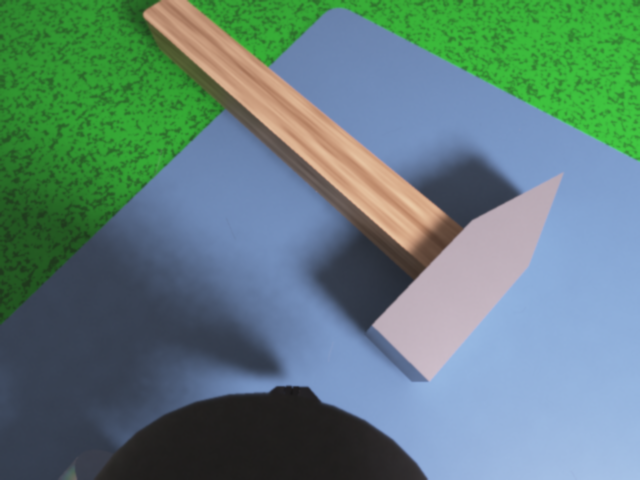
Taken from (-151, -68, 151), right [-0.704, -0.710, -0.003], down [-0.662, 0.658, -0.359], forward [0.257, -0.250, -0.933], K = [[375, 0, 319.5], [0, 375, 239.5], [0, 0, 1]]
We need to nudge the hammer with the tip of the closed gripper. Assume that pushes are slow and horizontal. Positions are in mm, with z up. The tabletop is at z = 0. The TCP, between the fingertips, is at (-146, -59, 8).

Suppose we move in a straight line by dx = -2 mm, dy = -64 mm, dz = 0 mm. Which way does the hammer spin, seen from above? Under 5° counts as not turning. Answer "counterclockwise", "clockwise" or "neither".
neither
